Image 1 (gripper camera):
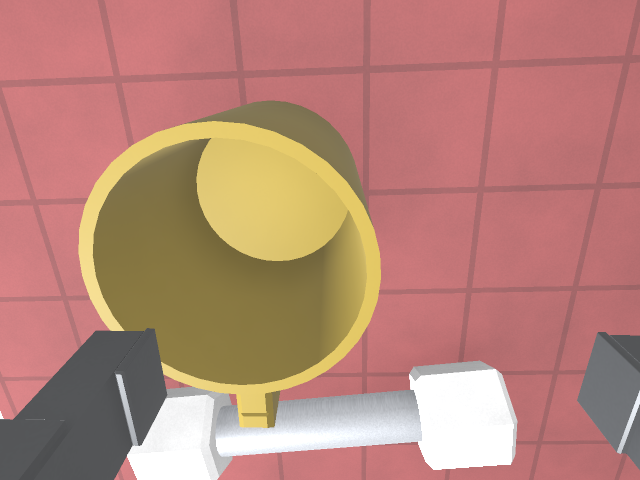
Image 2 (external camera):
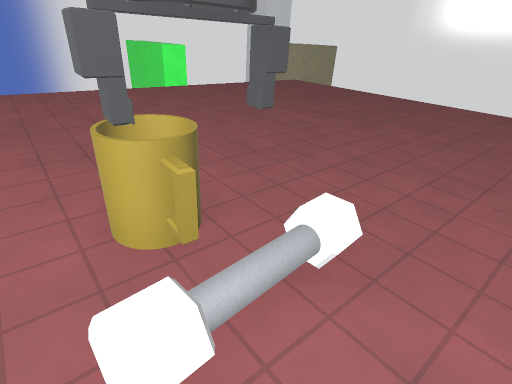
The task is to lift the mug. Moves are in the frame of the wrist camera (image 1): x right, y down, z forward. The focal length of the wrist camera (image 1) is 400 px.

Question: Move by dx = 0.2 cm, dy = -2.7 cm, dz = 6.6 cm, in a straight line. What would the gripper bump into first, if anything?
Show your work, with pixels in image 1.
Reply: Path of the gripper's tip: (370, 364) to (354, 249)
Height above the table: 9.7 cm to 2.5 cm
After 1.0 cm, a finger hits the mug at (175, 366).
Answer: The mug
